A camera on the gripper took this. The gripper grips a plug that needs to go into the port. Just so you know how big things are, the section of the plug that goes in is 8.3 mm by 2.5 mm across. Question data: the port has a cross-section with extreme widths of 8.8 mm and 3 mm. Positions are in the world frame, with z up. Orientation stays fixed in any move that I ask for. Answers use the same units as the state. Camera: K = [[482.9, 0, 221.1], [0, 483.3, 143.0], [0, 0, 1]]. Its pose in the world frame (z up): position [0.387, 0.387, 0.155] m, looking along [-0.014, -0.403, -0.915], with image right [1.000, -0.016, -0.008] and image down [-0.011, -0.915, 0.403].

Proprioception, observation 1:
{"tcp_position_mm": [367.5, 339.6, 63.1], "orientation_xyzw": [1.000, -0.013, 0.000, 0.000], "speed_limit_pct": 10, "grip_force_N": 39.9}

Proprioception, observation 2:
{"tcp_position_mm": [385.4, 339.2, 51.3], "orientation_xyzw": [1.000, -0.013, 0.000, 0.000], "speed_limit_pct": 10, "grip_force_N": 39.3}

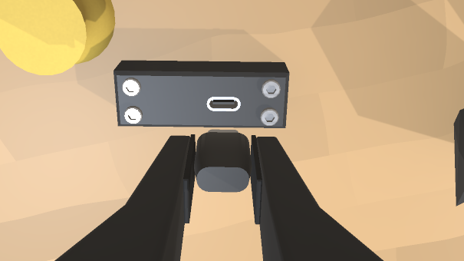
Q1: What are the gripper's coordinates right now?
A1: [385.4, 339.2, 51.3]
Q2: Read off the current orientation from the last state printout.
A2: [1.000, -0.013, 0.000, 0.000]
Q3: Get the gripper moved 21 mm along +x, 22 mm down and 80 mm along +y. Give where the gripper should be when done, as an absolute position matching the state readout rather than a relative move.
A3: [406.4, 419.2, 29.3]
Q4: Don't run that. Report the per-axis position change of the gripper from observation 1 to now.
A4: [17.9, -0.4, -11.8]
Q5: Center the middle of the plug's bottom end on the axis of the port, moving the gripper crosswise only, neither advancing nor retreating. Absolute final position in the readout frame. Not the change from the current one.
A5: [385.5, 339.4, 51.3]
